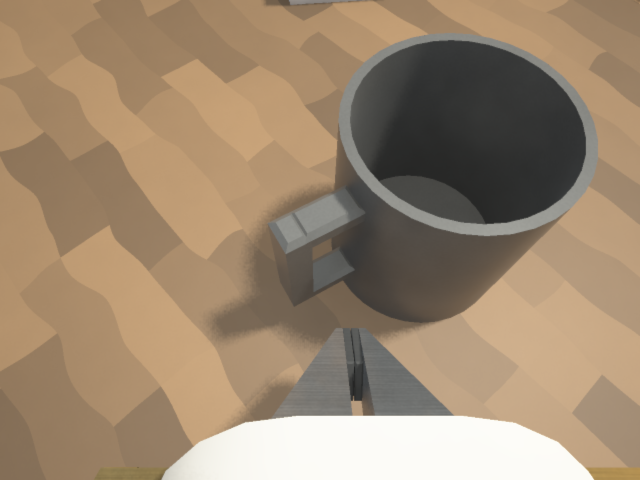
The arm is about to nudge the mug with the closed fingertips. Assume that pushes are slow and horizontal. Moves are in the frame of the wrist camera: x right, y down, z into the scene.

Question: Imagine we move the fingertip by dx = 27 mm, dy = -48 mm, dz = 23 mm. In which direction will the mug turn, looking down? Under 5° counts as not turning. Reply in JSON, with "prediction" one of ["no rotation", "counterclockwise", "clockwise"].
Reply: {"prediction": "no rotation"}
